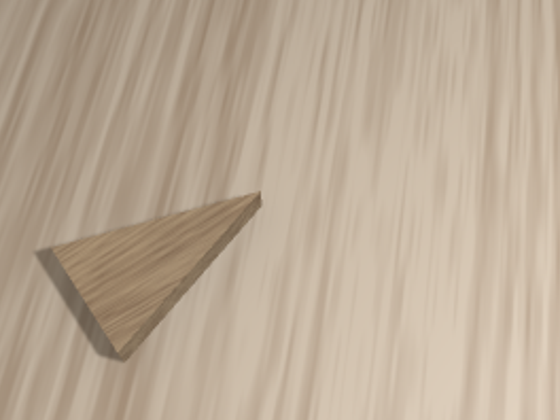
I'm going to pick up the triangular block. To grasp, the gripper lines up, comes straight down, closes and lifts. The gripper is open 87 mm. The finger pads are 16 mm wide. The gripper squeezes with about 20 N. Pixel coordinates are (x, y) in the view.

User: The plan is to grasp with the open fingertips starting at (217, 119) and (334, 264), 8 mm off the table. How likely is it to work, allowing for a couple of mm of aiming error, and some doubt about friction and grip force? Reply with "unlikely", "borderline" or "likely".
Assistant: borderline
